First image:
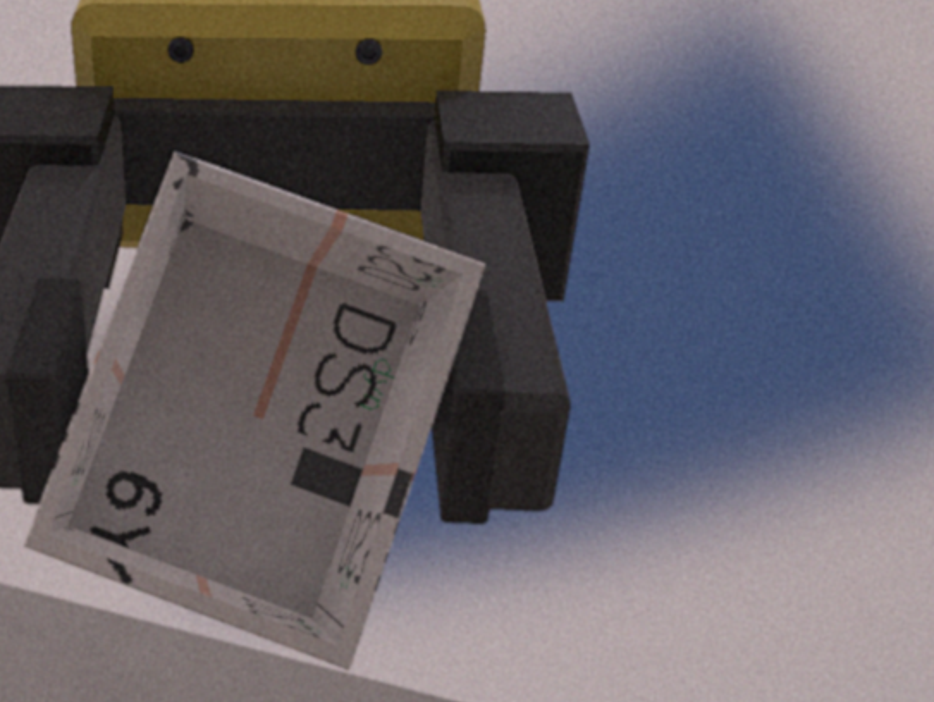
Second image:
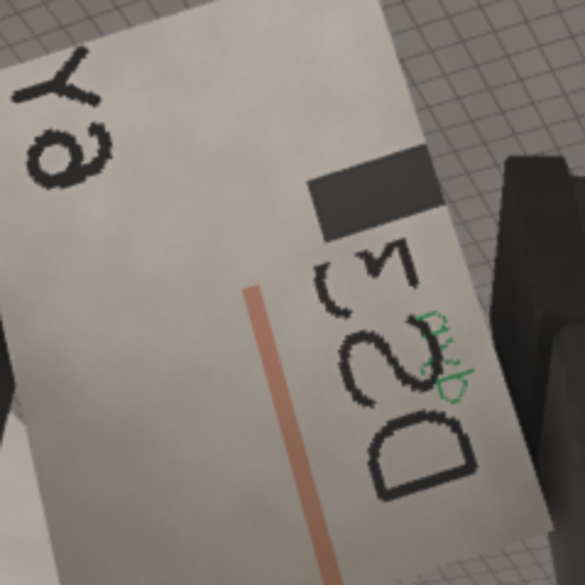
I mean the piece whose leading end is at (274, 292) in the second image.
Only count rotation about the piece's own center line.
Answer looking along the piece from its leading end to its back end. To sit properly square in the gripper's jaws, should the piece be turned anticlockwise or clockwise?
anticlockwise
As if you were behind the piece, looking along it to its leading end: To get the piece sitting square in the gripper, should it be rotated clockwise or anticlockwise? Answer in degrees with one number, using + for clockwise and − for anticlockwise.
18
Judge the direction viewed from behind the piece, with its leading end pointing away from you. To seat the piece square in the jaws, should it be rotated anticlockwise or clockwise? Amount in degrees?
clockwise, 18°
